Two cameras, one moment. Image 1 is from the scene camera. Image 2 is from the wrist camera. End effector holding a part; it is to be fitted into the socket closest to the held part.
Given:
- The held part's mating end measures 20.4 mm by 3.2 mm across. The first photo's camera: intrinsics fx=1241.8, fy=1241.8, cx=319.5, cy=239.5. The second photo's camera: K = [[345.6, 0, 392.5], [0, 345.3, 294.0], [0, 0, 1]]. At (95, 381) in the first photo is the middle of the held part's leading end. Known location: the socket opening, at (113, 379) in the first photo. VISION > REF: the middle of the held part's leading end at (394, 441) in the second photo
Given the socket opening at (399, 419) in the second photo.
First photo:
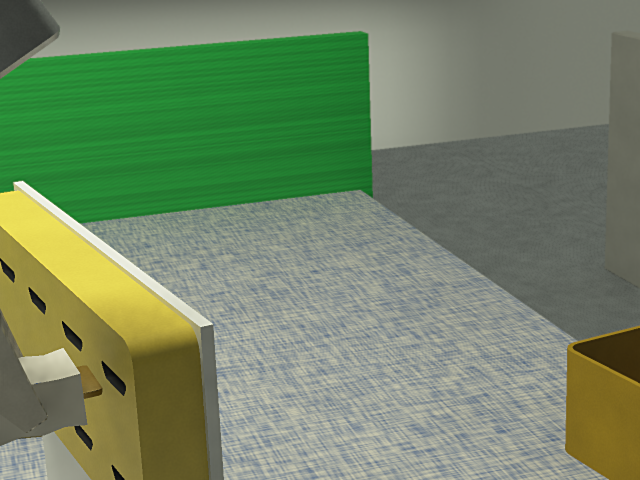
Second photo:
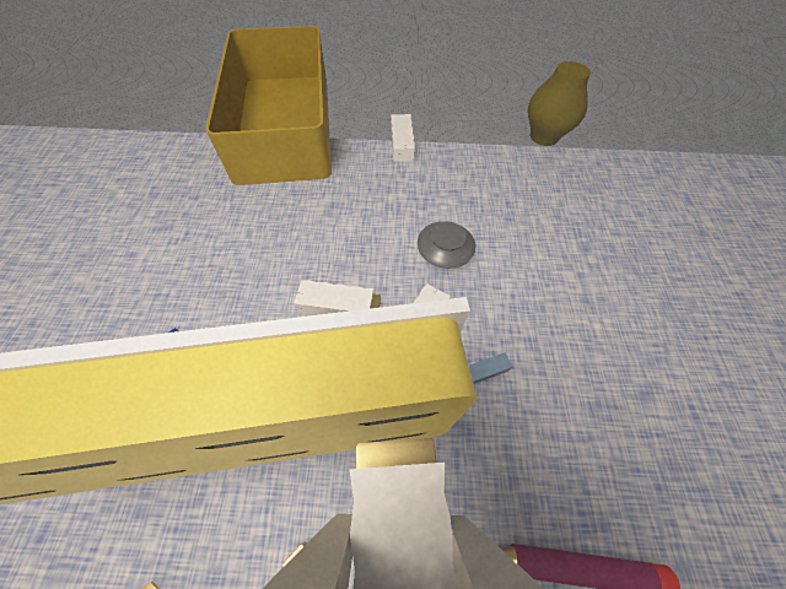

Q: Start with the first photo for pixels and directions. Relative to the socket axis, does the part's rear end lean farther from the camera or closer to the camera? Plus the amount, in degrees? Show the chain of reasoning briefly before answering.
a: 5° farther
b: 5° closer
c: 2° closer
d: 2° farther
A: If it were straight, the part would be seen about 75° from end-on
It's seen about 80° from end-on
Its rear end leans 80 - 75 = 5° farther from the camera, so its leading end points closer to the camera
Answer: a

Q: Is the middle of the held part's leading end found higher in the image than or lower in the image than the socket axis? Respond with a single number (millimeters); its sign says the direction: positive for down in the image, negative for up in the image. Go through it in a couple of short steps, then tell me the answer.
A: Leading end at (95, 381), socket at (113, 379)
Gap along the axis ≈ 5.2 mm
Pushed straight in, it lands at (111, 377)
Its miss has a component of 2.7 px up in the image
Scale that way ≈ 3.33 px/mm
Offset = 2.7 / 3.33 = 0.8 mm
Answer: -0.8

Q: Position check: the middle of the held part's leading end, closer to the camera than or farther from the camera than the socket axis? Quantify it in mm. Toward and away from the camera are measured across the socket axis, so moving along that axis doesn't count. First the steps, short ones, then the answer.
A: The first photo: leading end at (95, 381), socket at (113, 379)
The second photo: leading end at (394, 441), socket at (399, 419)
Let g be the gap along the axis, d the offset away from the first photo's camera, and s the offset downward in the first photo
s ≈ -0.8 mm
In the first photo it looks 5.5 mm out along the axis: 0.96 g + 0.27 d = 5.5
In the second photo it looks -2.0 mm across the axis (right is positive): -0.94 d + 0.34 s = -2.0
Solving: g = 5.2 mm, d = 1.8 mm
Answer: farther, 1.8 mm

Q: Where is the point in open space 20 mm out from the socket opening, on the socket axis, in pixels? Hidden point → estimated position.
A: (48, 394)

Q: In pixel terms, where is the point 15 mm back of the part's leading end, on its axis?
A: (45, 392)

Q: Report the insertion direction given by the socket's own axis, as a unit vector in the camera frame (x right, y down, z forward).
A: [0.88, -0.17, 0.44]

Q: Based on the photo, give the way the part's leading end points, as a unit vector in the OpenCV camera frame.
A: [0.91, -0.18, 0.36]

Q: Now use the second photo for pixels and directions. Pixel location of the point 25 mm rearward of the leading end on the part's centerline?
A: (402, 558)

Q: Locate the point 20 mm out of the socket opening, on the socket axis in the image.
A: (411, 504)

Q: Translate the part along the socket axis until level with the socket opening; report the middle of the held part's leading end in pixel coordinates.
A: (391, 420)

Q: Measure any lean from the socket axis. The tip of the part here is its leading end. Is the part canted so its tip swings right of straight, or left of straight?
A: Right
